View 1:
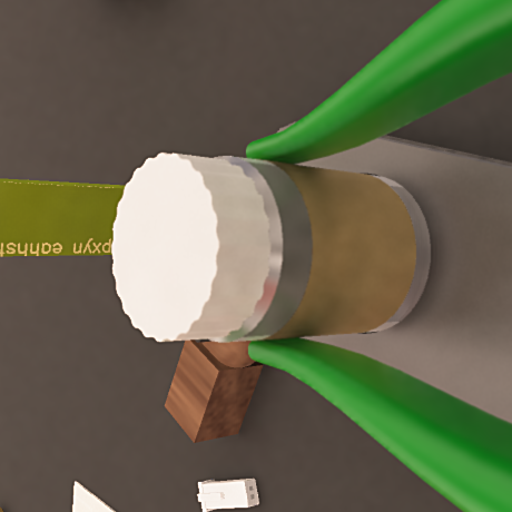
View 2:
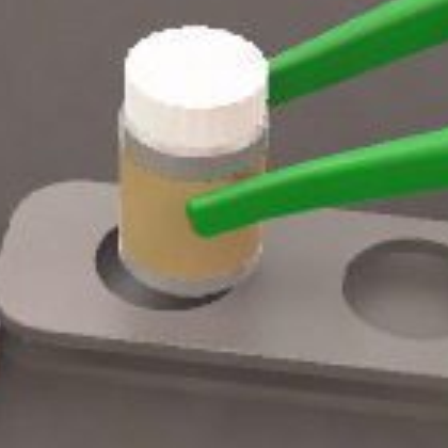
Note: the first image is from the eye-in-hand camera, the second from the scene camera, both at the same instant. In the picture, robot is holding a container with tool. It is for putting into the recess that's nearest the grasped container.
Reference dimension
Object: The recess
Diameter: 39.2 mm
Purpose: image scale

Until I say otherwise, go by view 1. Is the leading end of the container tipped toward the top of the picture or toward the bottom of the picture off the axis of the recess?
down
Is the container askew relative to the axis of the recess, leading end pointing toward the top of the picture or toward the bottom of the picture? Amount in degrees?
down, 2 deg
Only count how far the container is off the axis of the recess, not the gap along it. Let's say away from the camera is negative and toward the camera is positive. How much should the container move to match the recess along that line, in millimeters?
-5.1 mm
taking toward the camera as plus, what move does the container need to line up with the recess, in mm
-5.1 mm
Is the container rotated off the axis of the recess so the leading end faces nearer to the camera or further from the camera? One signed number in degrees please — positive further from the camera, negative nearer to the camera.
1
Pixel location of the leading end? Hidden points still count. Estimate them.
(371,253)
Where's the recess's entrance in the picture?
(359,253)
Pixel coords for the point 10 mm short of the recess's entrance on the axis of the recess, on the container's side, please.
(330,253)
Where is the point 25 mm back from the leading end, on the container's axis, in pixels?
(296,251)
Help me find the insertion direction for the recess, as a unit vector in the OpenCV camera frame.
[0.76, 0.00, 0.65]
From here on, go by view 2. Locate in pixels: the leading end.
(189,254)
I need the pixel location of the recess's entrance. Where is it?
(169,259)
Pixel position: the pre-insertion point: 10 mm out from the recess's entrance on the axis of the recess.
(170,231)
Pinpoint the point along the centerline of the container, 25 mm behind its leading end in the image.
(192,179)
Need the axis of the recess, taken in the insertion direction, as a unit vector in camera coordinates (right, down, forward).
[-0.07, 0.79, 0.61]
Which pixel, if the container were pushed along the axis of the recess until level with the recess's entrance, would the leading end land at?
(189,258)
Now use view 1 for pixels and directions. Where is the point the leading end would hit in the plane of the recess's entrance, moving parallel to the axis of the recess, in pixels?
(375,253)
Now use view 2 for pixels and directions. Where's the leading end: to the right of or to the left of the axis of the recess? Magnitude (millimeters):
right, 5.1 mm
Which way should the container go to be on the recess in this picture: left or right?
left
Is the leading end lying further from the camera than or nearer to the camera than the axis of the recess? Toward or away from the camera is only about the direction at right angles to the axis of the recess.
further
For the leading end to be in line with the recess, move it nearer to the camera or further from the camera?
nearer
